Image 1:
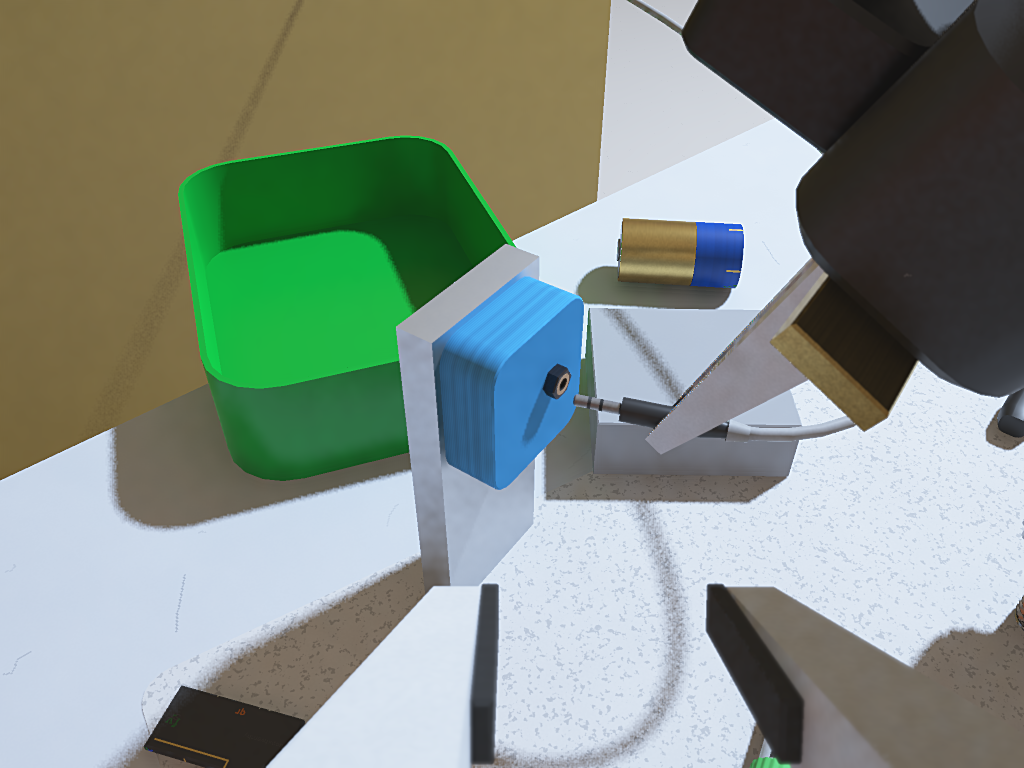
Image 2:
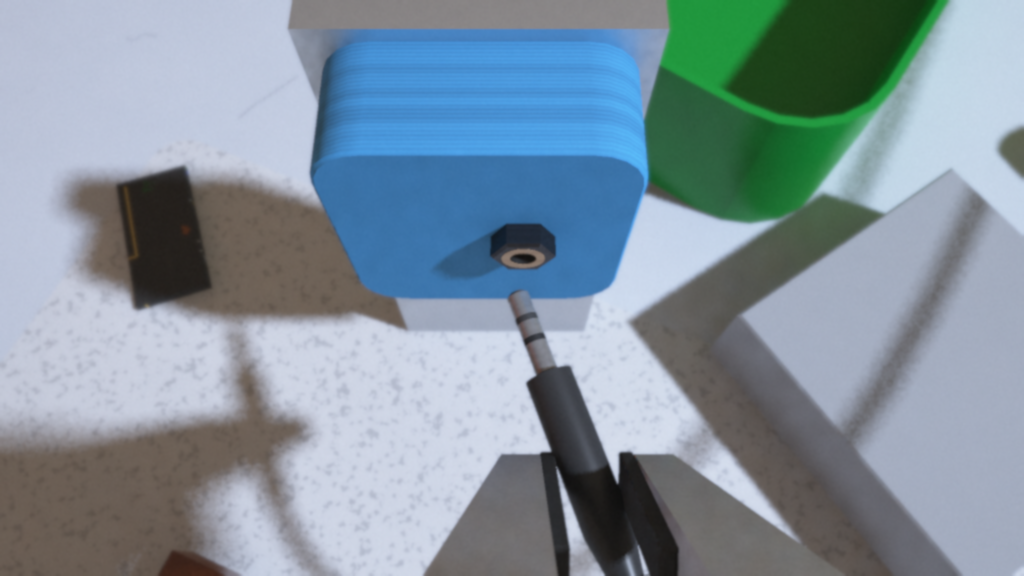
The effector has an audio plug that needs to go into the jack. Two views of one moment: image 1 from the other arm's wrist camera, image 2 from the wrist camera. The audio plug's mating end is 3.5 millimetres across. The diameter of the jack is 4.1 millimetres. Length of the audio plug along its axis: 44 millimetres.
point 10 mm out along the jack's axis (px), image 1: (592, 397)
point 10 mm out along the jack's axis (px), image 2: (523, 319)
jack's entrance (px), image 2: (523, 258)
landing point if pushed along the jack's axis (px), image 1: (560, 393)

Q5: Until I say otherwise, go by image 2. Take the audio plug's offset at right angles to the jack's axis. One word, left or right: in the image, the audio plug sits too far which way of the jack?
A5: left

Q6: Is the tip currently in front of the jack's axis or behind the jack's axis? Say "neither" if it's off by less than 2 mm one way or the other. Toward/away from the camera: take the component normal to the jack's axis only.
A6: behind
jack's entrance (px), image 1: (562, 384)
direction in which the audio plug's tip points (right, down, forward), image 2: [-0.34, -0.88, 0.34]
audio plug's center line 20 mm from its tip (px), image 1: (641, 413)

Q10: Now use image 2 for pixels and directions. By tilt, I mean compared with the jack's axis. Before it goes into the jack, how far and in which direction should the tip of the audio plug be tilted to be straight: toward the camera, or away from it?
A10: 2° away from the camera
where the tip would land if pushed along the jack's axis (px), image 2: (516, 266)
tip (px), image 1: (573, 399)
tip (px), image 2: (516, 293)
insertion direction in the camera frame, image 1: [-0.82, -0.38, 0.43]
